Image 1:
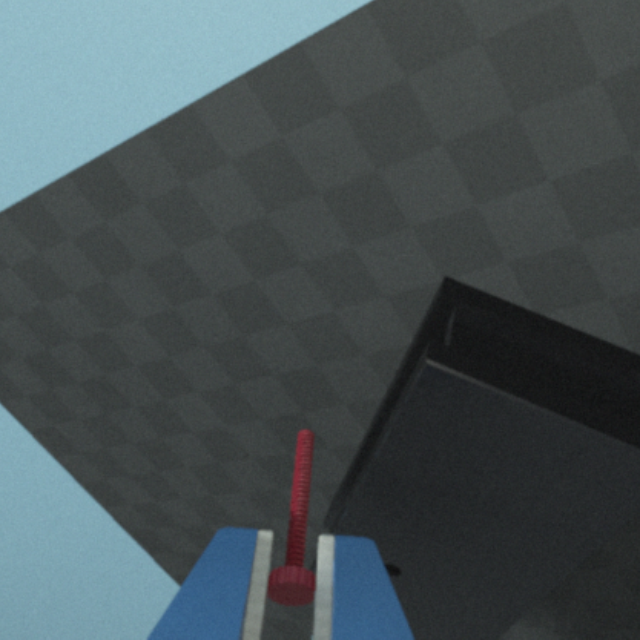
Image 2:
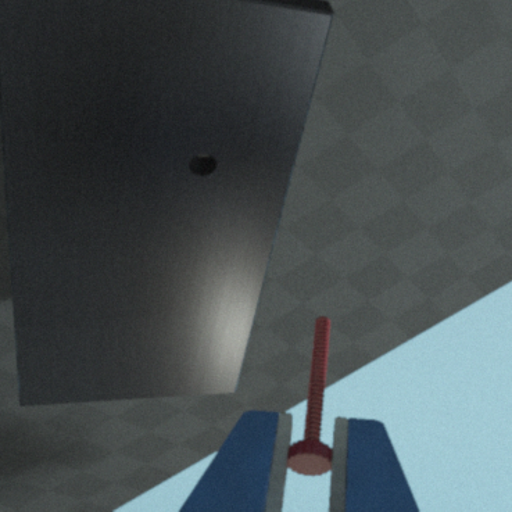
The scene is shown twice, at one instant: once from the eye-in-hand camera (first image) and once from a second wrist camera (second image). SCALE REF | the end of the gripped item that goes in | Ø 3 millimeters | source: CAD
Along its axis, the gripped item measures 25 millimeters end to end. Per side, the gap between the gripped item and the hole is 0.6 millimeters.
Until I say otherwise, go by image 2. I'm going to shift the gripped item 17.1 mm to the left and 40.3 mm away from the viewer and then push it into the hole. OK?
Not yet. That move goes the wrong way. Tilt the gripped item's tail end 15 degrees to the right, pivoting on its tip. Shift the gripped item 17.1 mm to the left and 40.3 mm toward the viewer. Then slide it straight in.
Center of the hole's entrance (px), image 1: [391, 569]
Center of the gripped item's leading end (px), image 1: [306, 434]
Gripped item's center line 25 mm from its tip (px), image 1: [291, 591]
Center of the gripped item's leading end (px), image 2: [323, 320]
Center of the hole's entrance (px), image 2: [203, 165]
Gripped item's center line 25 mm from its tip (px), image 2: [309, 462]
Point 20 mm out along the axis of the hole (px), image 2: [200, 268]
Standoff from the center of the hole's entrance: 2.2 mm
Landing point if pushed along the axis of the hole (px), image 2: [321, 310]
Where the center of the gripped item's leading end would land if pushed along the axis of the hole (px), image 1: [310, 424]
